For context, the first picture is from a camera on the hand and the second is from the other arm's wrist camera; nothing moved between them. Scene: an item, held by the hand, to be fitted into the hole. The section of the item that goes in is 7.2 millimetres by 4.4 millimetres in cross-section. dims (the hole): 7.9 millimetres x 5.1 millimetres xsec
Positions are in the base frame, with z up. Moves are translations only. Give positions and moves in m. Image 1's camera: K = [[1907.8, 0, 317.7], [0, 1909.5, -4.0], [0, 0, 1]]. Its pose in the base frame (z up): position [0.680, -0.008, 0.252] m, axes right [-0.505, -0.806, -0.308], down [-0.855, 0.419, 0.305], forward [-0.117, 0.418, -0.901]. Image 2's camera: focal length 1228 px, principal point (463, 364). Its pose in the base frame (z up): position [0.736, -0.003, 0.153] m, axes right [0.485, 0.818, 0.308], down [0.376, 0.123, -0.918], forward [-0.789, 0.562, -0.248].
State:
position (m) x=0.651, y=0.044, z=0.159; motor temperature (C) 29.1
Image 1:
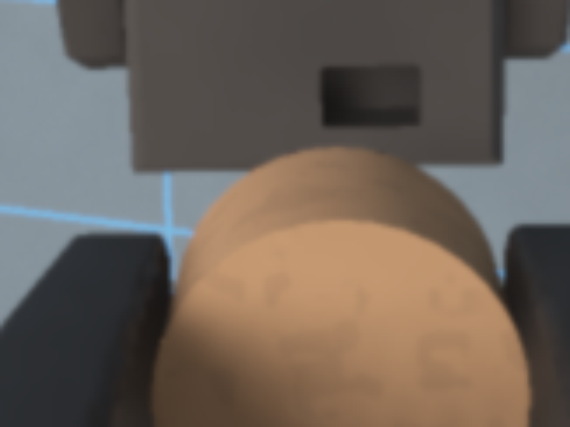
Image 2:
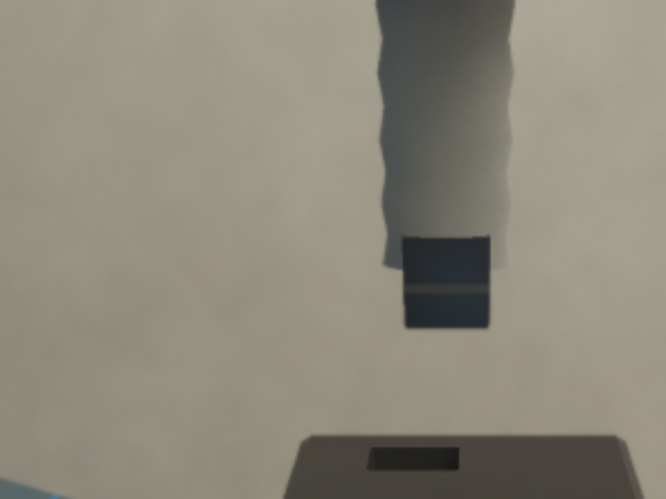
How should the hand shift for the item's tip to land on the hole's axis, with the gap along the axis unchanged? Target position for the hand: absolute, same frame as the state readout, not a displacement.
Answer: x=0.652, y=0.040, z=0.158
